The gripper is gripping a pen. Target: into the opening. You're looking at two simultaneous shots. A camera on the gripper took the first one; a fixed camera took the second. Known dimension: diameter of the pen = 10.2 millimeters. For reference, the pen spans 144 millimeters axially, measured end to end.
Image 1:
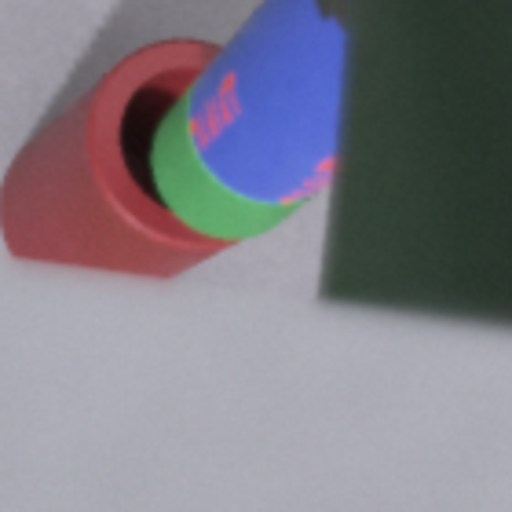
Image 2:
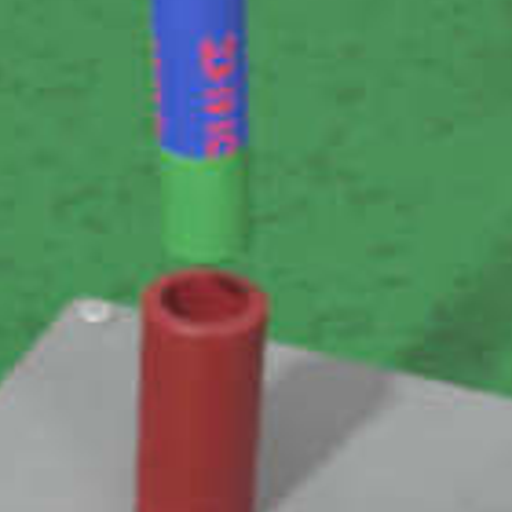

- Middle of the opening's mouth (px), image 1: (193, 141)
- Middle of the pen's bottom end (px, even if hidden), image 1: (225, 166)
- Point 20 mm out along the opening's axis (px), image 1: (274, 84)
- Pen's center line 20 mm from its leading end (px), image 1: (289, 102)
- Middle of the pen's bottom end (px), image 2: (208, 249)
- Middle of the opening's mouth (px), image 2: (205, 298)
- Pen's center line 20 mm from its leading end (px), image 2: (202, 91)
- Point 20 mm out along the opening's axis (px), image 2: (213, 148)
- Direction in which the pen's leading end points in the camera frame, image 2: [0.10, 0.85, 0.52]
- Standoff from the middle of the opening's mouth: 8.7 mm
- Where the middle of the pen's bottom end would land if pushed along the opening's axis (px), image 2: (204, 313)
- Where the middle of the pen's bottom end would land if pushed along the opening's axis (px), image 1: (191, 188)

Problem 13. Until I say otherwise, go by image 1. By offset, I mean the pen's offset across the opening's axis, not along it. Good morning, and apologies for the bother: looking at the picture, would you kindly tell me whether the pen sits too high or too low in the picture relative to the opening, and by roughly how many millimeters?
Too low, by 3.3 mm

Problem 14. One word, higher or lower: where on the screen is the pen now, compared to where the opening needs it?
lower

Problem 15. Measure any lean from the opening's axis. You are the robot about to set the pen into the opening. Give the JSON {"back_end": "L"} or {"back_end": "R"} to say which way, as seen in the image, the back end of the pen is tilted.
{"back_end": "L"}

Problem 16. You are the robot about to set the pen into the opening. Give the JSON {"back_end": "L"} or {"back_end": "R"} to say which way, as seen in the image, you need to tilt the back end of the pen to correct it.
{"back_end": "R"}

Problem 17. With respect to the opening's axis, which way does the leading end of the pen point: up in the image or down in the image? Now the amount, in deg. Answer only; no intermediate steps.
1.1 deg down
